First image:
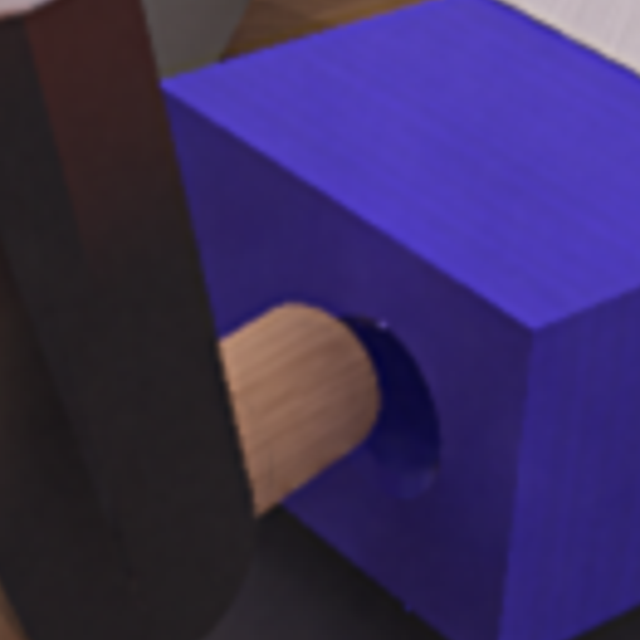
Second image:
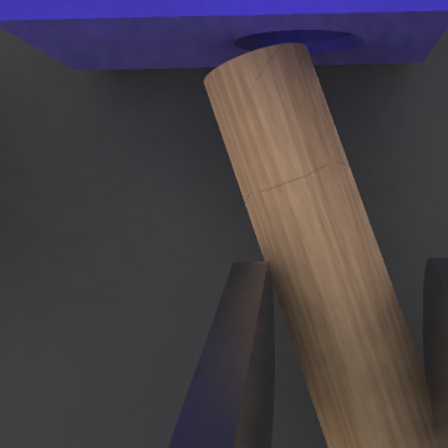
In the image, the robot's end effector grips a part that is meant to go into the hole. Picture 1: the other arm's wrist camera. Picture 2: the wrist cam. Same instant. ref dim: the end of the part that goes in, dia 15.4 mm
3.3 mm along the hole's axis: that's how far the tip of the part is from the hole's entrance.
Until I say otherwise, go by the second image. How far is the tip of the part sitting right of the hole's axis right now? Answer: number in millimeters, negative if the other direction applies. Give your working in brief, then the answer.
Tip at (255,65), hole at (299,42)
Gap along the axis ≈ 3.3 mm
Pushed straight in, it lands at (255,42)
Its miss has a component of 44.6 px left
Scale that way ≈ 7.04 px/mm
Offset = 44.6 / 7.04 = 6.3 mm
Answer: -6.3
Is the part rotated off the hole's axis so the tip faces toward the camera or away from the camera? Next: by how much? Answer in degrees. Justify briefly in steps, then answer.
If it were straight, the part would be seen about 81° from end-on
It's seen about 75° from end-on
Its tail end leans 81 - 75 = 6° toward the camera, so its tip points away from the camera
Answer: away, 6 degrees
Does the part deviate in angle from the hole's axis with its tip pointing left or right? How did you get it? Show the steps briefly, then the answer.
Tip at (255,65)
50 mm back along its center line: (375,408)
If it were straight, that would be at (262,422)
The difference has a component of 112.1 px right
At about 7.31 px/mm, that's 112.1 / 7.31 = 15.3 mm
Its tail end leans asin(15.3 / 50) = 18° that way, so its tip points left
Answer: left
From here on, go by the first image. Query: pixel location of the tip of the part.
(311,380)
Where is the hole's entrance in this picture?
(377,407)
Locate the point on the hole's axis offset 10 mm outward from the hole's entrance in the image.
(295,440)
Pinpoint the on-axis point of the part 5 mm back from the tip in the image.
(282,399)
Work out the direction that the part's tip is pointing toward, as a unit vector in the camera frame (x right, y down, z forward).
[0.60, -0.36, 0.71]
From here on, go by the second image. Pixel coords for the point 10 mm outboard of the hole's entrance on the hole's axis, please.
(301,112)
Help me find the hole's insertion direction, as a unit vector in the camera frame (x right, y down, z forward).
[-0.02, -1.00, 0.04]
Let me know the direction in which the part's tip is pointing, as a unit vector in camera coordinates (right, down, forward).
[-0.33, -0.94, 0.13]
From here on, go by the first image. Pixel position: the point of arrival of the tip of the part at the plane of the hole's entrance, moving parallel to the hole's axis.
(337,369)
